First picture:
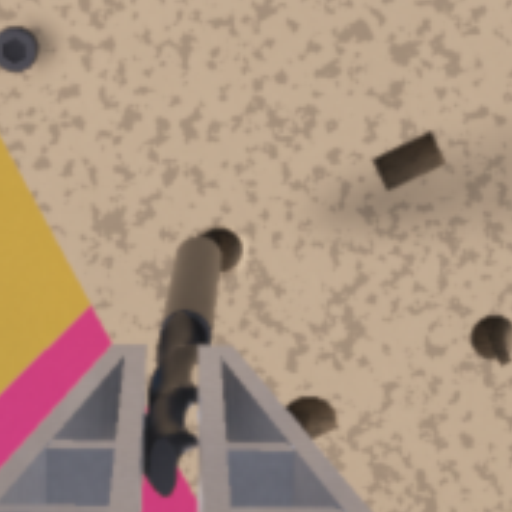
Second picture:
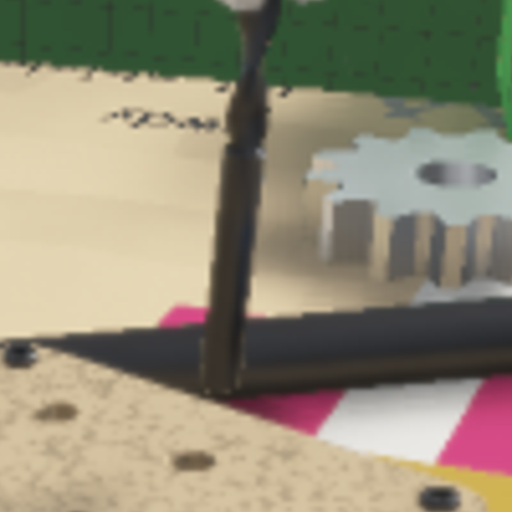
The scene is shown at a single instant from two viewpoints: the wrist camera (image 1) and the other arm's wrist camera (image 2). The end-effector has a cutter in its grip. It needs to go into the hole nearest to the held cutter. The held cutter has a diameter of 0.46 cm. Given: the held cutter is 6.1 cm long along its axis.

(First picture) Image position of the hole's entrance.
(219, 251)
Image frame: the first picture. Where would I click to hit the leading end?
(198, 257)
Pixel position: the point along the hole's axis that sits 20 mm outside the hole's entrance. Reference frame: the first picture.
(220, 310)
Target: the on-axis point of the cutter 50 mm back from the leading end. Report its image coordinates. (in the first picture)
(172, 419)
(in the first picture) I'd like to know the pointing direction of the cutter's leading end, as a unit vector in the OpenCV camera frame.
[-0.03, -0.27, 0.96]
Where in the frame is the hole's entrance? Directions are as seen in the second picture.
(190, 460)
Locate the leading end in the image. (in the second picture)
(219, 387)
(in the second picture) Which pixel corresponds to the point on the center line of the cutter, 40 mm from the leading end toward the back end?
(257, 24)
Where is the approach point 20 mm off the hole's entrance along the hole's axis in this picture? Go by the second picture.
(198, 295)
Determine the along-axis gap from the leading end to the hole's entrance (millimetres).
10 mm
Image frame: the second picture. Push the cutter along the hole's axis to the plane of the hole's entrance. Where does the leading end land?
(215, 464)
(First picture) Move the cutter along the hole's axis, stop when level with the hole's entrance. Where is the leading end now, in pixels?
(198, 231)
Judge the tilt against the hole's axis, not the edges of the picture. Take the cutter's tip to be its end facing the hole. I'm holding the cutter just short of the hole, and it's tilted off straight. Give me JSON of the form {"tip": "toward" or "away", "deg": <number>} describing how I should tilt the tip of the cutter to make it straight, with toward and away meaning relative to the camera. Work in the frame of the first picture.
{"tip": "toward", "deg": 1.9}
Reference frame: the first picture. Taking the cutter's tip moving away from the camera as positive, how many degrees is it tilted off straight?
1.9°
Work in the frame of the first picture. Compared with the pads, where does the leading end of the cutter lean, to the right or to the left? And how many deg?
Right, 2.6 degrees
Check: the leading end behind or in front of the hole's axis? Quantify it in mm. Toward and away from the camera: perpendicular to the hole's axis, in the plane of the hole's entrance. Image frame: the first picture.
In front, 2 mm
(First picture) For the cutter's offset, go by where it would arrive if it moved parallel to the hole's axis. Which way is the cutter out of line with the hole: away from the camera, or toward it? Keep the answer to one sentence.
It is out of line toward the camera.
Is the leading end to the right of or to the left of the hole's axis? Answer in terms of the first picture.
Left
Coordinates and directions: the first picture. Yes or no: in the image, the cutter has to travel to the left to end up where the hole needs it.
No
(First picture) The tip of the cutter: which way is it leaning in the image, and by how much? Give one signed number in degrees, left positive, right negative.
-2.0°
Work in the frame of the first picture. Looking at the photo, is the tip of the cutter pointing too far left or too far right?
It's pointing too far right.
